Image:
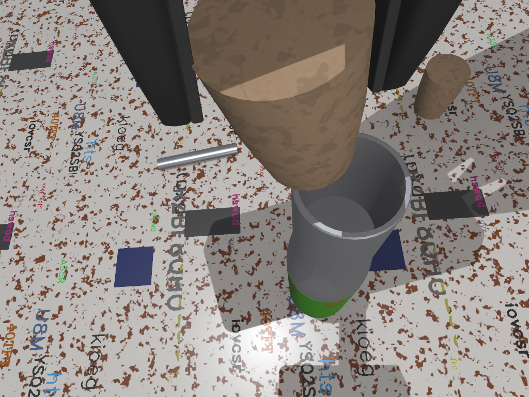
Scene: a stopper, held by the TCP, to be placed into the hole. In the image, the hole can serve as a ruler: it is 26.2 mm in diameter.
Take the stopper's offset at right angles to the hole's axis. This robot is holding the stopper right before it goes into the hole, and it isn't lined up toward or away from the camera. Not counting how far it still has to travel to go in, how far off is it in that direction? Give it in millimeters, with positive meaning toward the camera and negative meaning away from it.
-4 mm

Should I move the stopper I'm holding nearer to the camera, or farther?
I should move it nearer.
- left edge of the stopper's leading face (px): (264, 145)
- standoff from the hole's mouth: 6 mm
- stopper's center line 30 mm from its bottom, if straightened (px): (312, 55)
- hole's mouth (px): (350, 181)
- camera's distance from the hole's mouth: 9.4 cm

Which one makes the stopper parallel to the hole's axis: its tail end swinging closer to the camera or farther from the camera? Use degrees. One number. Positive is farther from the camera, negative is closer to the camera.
+3.8

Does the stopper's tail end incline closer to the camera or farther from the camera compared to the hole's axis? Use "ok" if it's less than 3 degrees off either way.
closer
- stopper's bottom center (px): (307, 148)

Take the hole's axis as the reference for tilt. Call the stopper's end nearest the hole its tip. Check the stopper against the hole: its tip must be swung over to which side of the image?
Left

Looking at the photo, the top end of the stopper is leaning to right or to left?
left
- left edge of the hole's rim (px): (298, 173)
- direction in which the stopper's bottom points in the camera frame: [0.22, 0.35, 0.91]
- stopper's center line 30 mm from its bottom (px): (286, 63)
